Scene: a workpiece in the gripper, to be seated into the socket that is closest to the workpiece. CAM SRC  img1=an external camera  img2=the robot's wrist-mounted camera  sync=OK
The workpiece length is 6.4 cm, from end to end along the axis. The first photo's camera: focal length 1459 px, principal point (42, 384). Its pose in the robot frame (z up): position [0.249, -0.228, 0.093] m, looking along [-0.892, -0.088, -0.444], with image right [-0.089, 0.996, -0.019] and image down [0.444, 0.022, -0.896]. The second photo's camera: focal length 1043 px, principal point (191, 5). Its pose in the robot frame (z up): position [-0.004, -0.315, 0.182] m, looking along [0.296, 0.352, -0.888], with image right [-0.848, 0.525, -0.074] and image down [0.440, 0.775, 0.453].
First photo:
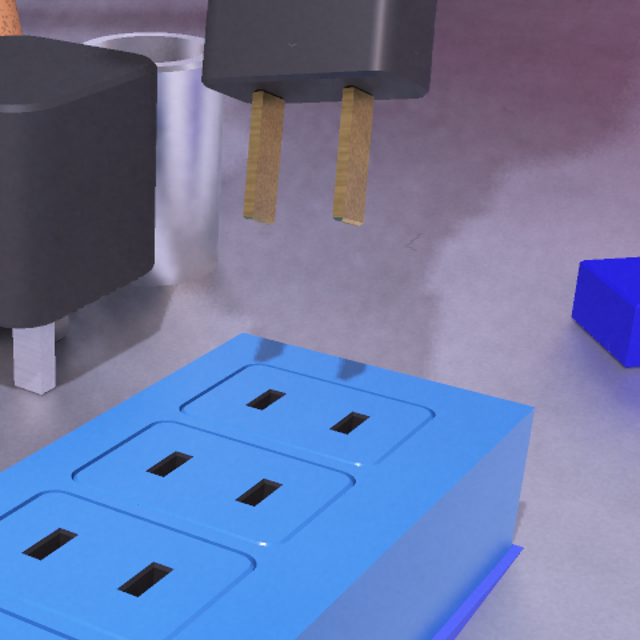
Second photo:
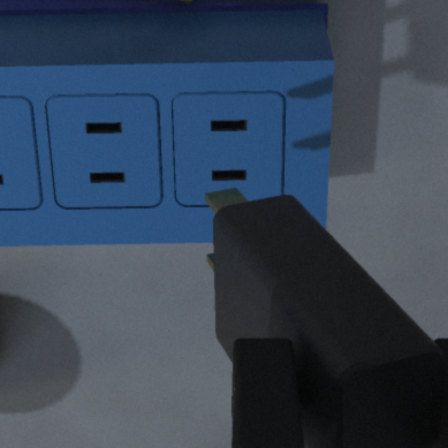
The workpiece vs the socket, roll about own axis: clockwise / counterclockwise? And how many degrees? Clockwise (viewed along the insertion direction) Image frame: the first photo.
1° clockwise

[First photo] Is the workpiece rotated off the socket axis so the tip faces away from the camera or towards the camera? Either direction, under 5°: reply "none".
Towards

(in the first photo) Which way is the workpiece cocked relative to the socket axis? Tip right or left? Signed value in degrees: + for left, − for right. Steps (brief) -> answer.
Tip at (302, 222)
20 mm back along its center line: (315, 68)
If it were straight, that would be at (317, 68)
The difference has a component of 2.7 px left
At about 7.96 px/mm, that's 2.7 / 7.96 = 0.3 mm
Its rear end leans asin(0.3 / 20) = 1° that way, so its tip points right
=> -1

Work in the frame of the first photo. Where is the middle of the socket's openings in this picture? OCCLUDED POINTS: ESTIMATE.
(307, 410)

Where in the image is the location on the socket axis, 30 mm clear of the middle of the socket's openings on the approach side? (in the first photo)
(329, 199)

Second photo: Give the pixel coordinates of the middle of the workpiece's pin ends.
(220, 223)

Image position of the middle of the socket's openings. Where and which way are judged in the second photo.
(229, 150)

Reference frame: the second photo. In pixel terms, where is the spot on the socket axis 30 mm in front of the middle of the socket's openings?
(234, 243)

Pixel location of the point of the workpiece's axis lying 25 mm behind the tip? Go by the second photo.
(273, 292)

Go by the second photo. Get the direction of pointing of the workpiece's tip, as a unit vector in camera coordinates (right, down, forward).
[-0.33, -0.27, 0.91]

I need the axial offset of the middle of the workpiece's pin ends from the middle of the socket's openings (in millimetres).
27.0

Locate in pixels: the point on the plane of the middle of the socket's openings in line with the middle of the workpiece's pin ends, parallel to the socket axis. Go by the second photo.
(217, 141)

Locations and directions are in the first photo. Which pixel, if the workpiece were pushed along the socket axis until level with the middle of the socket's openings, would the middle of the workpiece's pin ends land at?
(284, 412)

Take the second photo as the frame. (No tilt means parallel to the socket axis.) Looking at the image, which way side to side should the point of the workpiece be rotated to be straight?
Right

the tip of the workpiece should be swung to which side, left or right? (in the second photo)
right
